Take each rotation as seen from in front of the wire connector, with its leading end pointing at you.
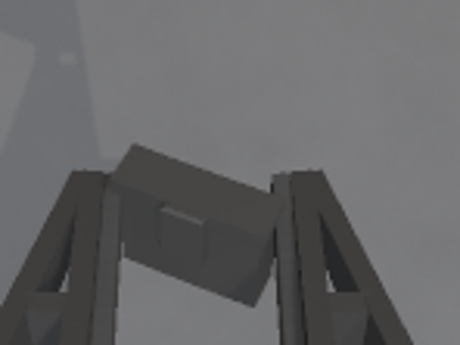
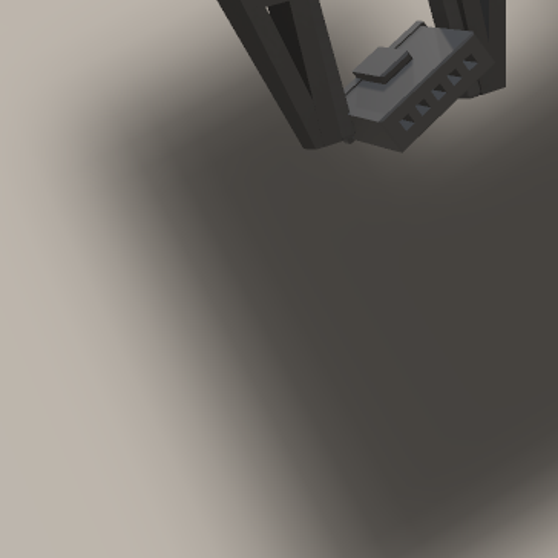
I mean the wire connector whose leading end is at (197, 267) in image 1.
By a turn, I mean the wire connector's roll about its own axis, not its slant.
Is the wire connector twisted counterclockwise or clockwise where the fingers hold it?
Counterclockwise

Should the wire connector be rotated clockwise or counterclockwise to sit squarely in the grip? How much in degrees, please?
Clockwise, 25°
